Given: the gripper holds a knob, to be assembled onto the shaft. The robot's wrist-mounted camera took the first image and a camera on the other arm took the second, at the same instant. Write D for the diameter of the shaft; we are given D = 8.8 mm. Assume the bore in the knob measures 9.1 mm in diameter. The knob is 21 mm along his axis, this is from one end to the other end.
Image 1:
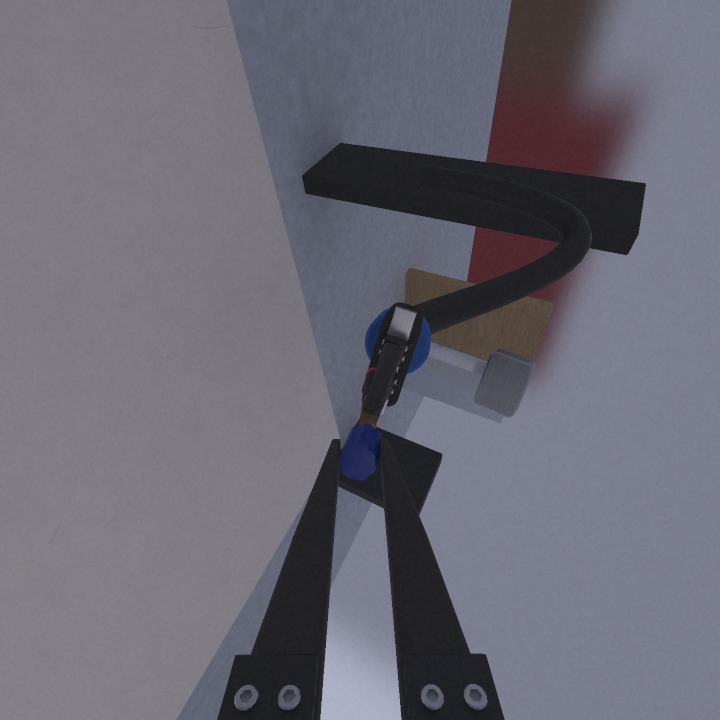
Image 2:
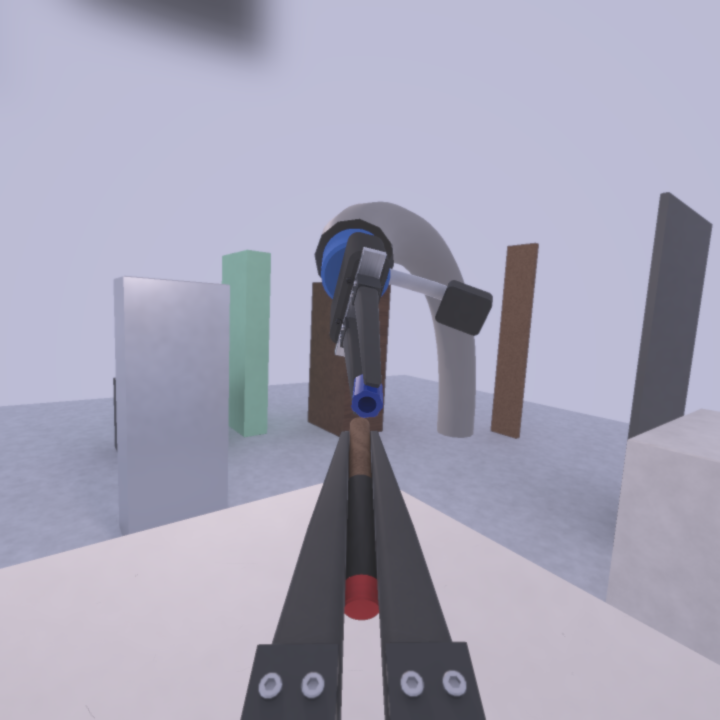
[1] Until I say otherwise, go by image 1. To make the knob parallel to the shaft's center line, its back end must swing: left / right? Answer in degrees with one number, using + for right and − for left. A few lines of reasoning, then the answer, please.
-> Leading end at [364, 439]
20 mm back along its center line: [357, 461]
If it were straight, that would be at [361, 464]
The difference has a component of 4.7 px left
At about 2.53 px/mm, that's 4.7 / 2.53 = 1.9 mm
Its back end leans asin(1.9 / 20) = 5° that way, so its leading end points right
Answer: 5

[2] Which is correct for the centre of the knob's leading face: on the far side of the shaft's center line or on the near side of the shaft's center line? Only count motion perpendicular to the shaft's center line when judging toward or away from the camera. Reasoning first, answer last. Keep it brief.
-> Image 1: leading end at [364, 439], shaft at [367, 429]
Image 2: leading end at [367, 404], shaft at [359, 425]
Let g be the gap along the axis, d the offset away from image 1's camera, and s the offset to the right in image 1
s ≈ -0.3 mm
In image 1 it looks 4.7 mm out along the axis: 0.46 g + 0.89 d = 4.7
In image 2 it looks 9.8 mm out along the axis: 0.61 g + 0.13 d + 0.79 s = 9.8
Solving: g = 17.2 mm, d = -3.6 mm
Answer: near side

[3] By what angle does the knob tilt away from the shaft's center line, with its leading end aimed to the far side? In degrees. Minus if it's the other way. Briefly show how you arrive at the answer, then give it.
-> Leading end at [364, 439]
20 mm back along its center line: [357, 461]
If it were straight, that would be at [361, 464]
The difference has a component of 2.4 px to the near side
At about 2.21 px/mm, that's 2.4 / 2.21 = 1.1 mm
Its back end leans asin(1.1 / 20) = 3° that way, so its leading end points to the far side
Answer: 3
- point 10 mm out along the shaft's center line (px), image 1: [365, 439]
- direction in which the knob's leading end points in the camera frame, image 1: [0.16, -0.23, 0.96]
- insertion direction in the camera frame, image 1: [0.07, -0.30, 0.95]
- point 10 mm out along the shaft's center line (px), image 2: [359, 412]
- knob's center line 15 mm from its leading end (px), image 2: [367, 390]
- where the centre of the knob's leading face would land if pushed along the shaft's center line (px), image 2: [368, 426]
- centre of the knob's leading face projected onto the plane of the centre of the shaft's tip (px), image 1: [367, 421]
